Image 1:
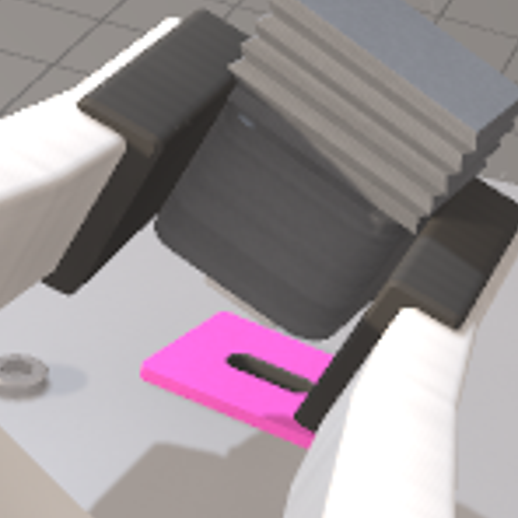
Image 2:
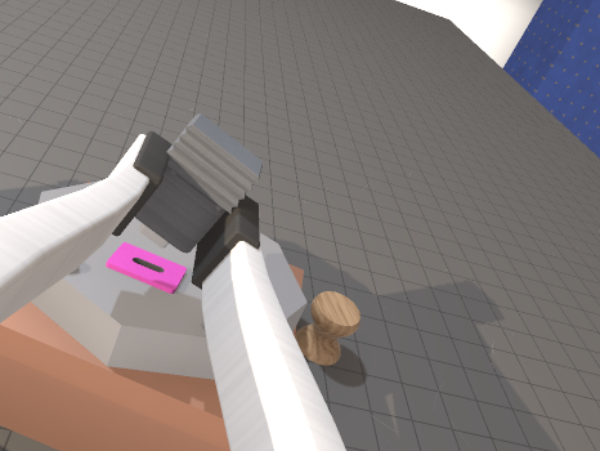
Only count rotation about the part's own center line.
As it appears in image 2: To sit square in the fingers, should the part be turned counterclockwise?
yes
